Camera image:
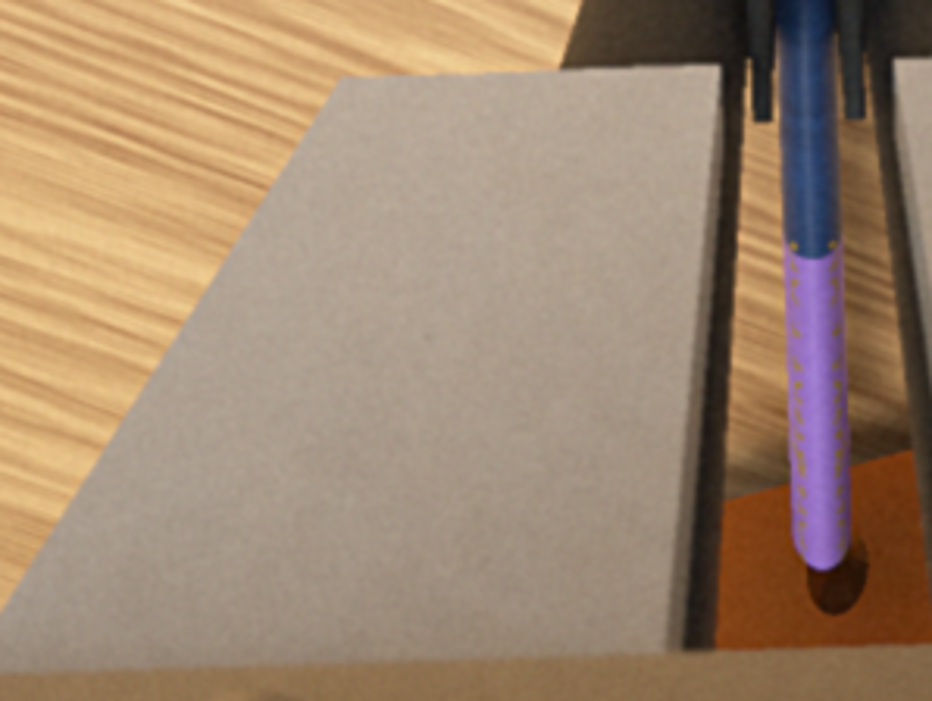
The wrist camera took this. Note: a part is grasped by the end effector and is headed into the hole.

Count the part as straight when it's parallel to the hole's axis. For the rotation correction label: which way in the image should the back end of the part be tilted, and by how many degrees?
Left, 15°

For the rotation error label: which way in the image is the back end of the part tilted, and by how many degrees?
Right, 15°

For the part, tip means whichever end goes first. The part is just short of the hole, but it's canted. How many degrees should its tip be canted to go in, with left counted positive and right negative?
-15°

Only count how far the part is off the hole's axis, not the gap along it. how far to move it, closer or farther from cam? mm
closer, 2.3 mm

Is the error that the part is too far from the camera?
Yes

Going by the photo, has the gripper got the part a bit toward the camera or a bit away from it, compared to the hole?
A bit away from the camera, 2.3 mm.
